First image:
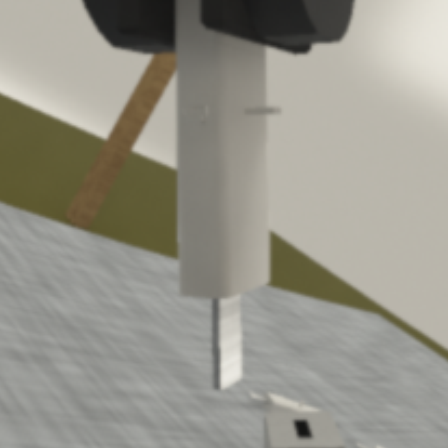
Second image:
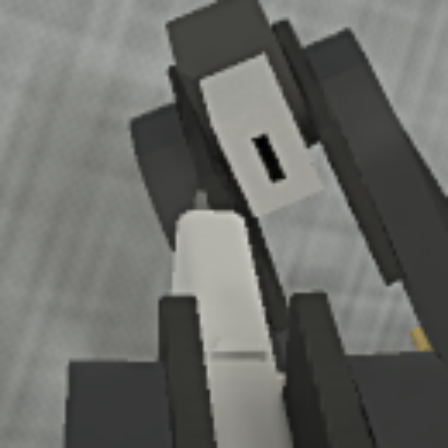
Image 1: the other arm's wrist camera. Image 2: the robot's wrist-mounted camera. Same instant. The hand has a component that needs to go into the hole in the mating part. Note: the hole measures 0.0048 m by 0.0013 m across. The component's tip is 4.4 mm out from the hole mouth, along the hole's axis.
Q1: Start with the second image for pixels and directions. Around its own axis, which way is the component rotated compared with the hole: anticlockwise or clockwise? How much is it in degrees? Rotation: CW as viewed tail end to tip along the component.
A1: Clockwise, 27°
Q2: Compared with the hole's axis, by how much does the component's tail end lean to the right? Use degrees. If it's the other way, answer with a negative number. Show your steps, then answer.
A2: Tip at x=198, y=213
20 mm back along its center line: x=219, y=350
If it were straight, that would be at x=230, y=350
The difference has a component of 11.1 px to the left
At about 15.14 px/mm, that's 11.1 / 15.14 = 0.7 mm
Its tail end leans asin(0.7 / 20) = 2° that way, so its tip points to the right
Final answer: -2
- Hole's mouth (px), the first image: x=302, y=428
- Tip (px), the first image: x=227, y=383
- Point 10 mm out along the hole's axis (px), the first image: x=306, y=324
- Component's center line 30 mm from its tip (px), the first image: x=222, y=48
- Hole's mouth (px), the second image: x=269, y=158
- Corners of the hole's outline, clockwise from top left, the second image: x=251, y=139, x=266, y=132, x=286, y=178, x=272, y=184
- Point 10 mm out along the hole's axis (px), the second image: x=289, y=214
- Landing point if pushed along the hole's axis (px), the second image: x=192, y=188
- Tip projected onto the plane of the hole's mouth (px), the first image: x=226, y=428
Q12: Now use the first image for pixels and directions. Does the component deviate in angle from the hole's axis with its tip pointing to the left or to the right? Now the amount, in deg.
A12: Right, 2°
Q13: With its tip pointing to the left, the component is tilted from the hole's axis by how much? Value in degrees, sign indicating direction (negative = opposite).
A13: -2
